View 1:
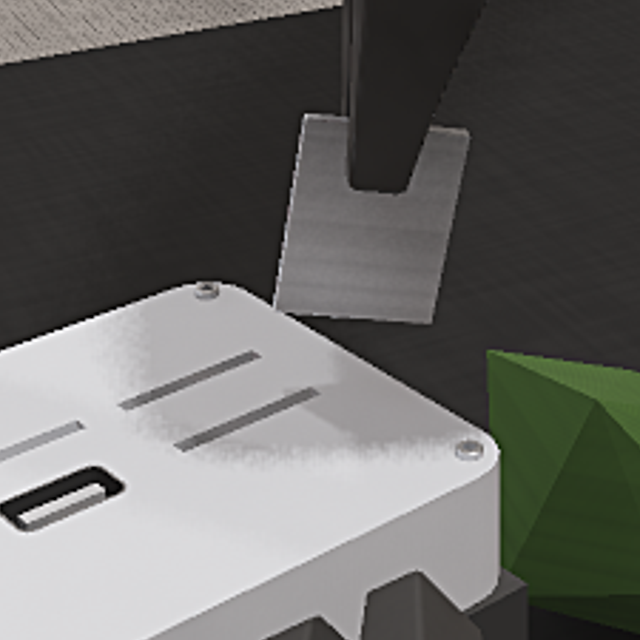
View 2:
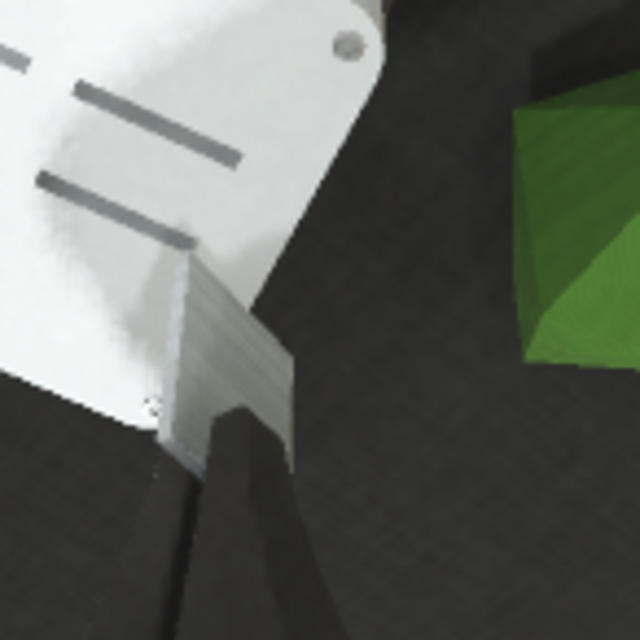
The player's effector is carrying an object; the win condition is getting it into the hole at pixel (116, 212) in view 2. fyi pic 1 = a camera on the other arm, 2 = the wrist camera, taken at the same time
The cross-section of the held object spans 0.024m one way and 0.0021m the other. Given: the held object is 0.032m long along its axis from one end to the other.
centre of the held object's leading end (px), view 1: (352,315)
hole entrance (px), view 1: (248,418)
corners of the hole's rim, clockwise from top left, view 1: (172,444), (310,386), (321,394), (183,452)
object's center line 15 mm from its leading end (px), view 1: (368,228)
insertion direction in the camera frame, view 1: [0.00, 0.88, 0.48]
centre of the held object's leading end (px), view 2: (237,307)
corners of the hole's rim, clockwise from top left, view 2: (39,168), (199,240), (191,256), (33,185)
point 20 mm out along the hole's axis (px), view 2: (86,286)
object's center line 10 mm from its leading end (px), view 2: (234,360)
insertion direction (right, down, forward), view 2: [0.06, -0.49, 0.87]
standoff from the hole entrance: 10.1 mm
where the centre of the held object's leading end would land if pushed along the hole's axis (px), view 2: (244,269)
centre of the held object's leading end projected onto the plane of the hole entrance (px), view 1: (355,373)

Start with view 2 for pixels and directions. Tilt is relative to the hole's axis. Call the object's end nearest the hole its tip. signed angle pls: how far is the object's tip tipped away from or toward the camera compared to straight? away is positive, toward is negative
-9°

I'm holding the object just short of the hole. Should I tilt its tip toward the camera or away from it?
Away from the camera.

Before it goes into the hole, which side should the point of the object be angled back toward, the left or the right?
It should be angled back toward the right.

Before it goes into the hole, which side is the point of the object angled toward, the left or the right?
It's angled toward the left.

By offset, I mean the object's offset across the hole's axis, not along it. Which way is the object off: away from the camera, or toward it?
away

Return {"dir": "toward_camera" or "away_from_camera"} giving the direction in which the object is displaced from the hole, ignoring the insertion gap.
{"dir": "away_from_camera"}

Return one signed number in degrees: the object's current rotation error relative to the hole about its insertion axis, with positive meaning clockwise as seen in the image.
31

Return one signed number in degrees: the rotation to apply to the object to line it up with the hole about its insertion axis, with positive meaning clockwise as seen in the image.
-31

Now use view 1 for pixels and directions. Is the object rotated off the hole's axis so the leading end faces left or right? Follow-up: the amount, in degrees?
11° left

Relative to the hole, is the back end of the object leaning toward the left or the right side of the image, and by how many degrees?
Toward the right side, 11 degrees
